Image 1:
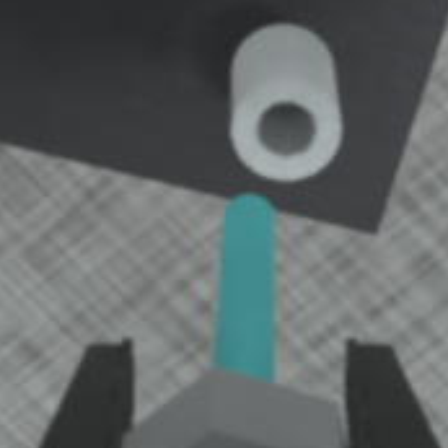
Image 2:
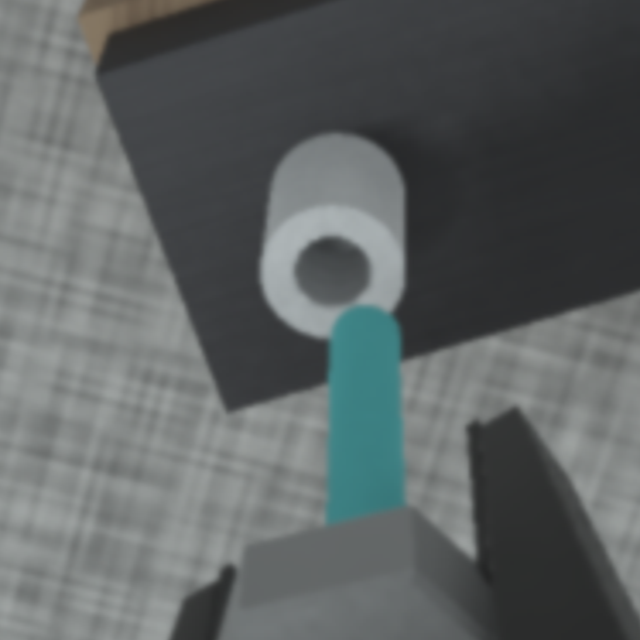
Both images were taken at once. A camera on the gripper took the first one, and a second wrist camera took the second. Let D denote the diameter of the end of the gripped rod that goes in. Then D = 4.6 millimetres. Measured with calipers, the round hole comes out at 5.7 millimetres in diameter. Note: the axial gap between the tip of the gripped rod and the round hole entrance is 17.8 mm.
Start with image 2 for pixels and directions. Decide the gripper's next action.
Shift the gripped rod 2 mm to the left and 3 mm further from the camera. Then guide it straight in.
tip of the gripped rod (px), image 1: (248, 218)
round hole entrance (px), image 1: (286, 130)
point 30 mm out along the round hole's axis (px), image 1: (295, 271)
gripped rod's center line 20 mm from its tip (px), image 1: (245, 328)
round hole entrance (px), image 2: (332, 272)
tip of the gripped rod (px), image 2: (365, 336)
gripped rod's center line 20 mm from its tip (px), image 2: (365, 471)
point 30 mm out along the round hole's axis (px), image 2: (321, 458)
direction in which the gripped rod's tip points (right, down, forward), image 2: [-0.01, -0.35, 0.94]
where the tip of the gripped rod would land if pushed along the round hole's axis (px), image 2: (367, 236)
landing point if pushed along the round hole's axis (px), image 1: (247, 139)
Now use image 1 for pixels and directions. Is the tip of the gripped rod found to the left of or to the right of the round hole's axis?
left
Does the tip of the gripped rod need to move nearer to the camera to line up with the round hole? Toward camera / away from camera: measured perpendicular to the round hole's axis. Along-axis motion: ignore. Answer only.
yes
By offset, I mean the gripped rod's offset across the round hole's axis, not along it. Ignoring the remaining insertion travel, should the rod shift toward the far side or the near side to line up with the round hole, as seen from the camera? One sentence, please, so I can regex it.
It should shift toward the near side.
